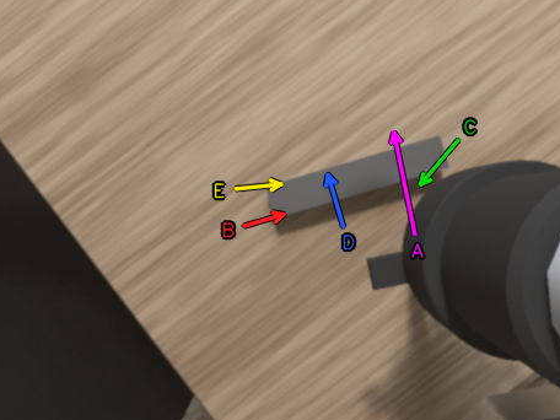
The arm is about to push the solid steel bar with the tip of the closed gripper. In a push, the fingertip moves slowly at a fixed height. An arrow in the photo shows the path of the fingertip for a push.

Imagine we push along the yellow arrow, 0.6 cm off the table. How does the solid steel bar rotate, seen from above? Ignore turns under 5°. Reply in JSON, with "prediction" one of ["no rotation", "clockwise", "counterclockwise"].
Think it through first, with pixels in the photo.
The push goes from (235, 188) to (280, 184).
In the photo, it goes mostly right.
The center of mass is at (355, 177).
The push's line passes through the center of mass.
Pushing right, through the center of mass, slides it with almost no turn.
Answer: {"prediction": "no rotation"}
